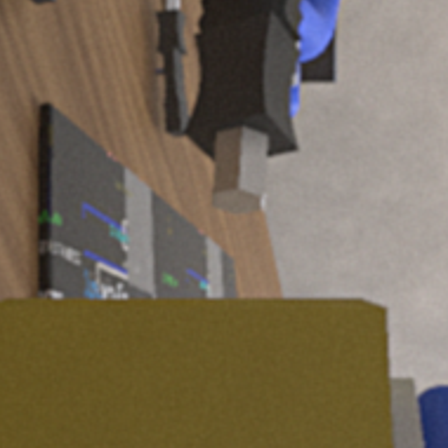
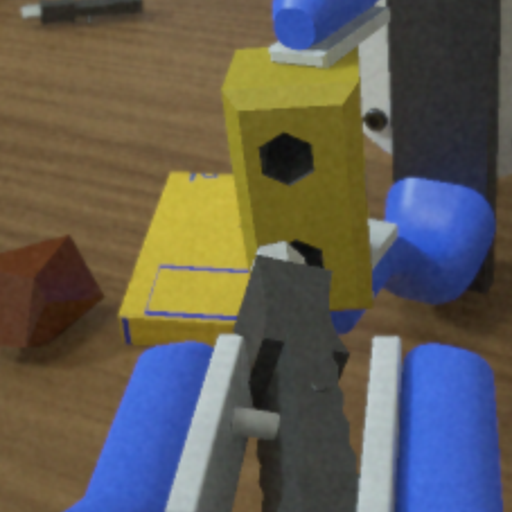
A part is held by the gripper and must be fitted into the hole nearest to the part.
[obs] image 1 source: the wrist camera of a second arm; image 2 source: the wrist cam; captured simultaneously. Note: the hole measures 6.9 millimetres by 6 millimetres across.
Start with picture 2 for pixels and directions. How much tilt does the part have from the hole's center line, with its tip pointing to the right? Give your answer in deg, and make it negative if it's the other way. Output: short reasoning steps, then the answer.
Tip at [277, 262]
30 mm back along its center line: [303, 468]
If it were straight, that would be at [254, 475]
The difference has a component of 47.4 px to the right
At about 12.51 px/mm, that's 47.4 / 12.51 = 3.8 mm
Its tail end leans asin(3.8 / 30) = 7° that way, so its tip points to the left
So: -7
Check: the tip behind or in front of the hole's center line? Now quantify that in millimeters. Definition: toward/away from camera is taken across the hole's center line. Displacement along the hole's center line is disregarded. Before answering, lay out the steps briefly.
Picture 2: tip at [277, 262], hole at [286, 159]
Picture 1: tip at [238, 202], hole at [280, 337]
Let g be the gap along the axis, d the offset away from picture 2's camera, and s the offset to the right in picture 2
s ≈ 0.6 mm
In picture 2 it looks 11.2 mm out along the axis: 0.47 g + 0.88 d - 0.01 s = 11.2
In picture 1 it looks 13.3 mm out along the axis: 0.89 g - 0.12 d + 0.43 s = 13.3
Solving: g = 15.3 mm, d = 4.6 mm
So: 4.6 mm behind
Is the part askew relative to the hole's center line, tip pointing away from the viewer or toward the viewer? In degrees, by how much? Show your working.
If it were straight, the part would be seen about 35° from end-on
It's seen about 33° from end-on
Its tail end leans 35 - 33 = 2° toward the viewer, so its tip points away from the viewer
So: 2 degrees away
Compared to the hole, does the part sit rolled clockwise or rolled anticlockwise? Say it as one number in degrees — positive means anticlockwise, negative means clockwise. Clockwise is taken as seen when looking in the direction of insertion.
-23
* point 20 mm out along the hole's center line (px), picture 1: [285, 161]
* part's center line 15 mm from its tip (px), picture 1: [245, 79]
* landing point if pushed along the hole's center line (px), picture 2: [286, 192]
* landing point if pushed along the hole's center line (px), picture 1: [230, 339]
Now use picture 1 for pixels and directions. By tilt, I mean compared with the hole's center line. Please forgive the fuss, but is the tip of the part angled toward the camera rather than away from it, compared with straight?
No
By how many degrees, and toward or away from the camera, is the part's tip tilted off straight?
8 degrees, away from the camera.
